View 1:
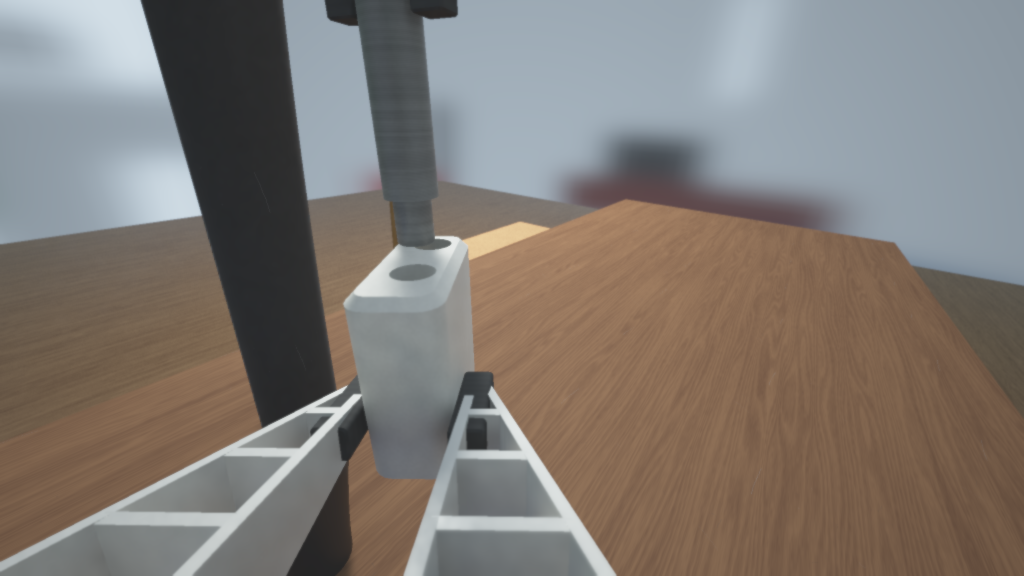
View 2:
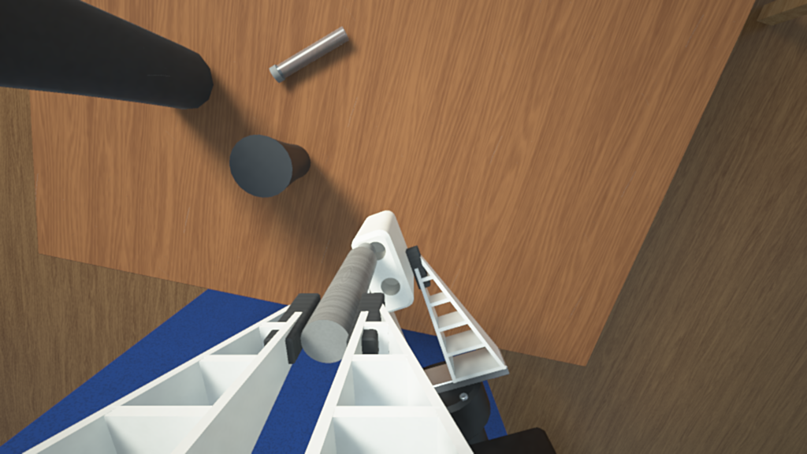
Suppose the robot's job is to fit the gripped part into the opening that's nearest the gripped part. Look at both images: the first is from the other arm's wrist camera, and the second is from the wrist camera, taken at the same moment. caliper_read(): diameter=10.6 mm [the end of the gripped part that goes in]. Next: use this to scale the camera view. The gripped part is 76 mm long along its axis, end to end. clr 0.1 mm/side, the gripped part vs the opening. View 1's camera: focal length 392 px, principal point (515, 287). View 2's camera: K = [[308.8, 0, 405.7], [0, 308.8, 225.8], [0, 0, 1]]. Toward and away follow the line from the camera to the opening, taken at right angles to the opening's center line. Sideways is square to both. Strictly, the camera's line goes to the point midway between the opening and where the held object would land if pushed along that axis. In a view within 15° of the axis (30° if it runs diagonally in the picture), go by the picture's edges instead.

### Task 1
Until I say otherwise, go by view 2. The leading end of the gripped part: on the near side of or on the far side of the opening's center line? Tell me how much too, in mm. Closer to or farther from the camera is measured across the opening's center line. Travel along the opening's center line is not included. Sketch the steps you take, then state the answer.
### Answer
View 2: tip at (366, 251), opening at (375, 251)
View 1: tip at (416, 241), opening at (432, 244)
Let g be the gap along the axis, d the offset away from view 2's camera, and s the offset to the right in view 2
s ≈ -4.7 mm
In view 2 it looks 1.8 mm out along the axis: 0.36 g + 0.93 d + 0.04 s = 1.8
In view 1 it looks 1.0 mm out along the axis: 0.96 g - 0.17 d - 0.24 s = 1.0
Solving: g = 0.2 mm, d = 2.0 mm
Final answer: Far side, 2.0 mm

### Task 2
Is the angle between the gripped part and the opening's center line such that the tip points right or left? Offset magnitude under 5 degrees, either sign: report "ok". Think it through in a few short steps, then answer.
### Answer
Tip at (366, 251)
50 mm back along its center line: (345, 298)
If it were straight, that would be at (346, 297)
The difference has a component of 0.7 px left
At about 2.65 px/mm, that's 0.7 / 2.65 = 0.3 mm
Its back end leans asin(0.3 / 50) = 0° that way
Final answer: ok

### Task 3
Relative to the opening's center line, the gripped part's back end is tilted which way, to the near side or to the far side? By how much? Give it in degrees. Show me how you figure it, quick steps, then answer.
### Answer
Tip at (366, 251)
50 mm back along its center line: (345, 298)
If it were straight, that would be at (346, 297)
The difference has a component of 0.8 px to the far side
At about 2.36 px/mm, that's 0.8 / 2.36 = 0.3 mm
Its back end leans asin(0.3 / 50) = 0° that way
Final answer: 0 degrees
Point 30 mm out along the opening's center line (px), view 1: (422, 131)
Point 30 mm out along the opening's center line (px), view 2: (367, 274)
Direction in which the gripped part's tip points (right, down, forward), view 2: [0.03, -0.27, 0.96]
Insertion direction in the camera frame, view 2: [0.03, -0.27, 0.96]
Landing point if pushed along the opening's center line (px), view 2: (366, 251)
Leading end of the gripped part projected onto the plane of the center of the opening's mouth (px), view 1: (416, 242)

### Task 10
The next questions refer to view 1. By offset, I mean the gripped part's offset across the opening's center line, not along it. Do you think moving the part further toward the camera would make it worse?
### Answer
No
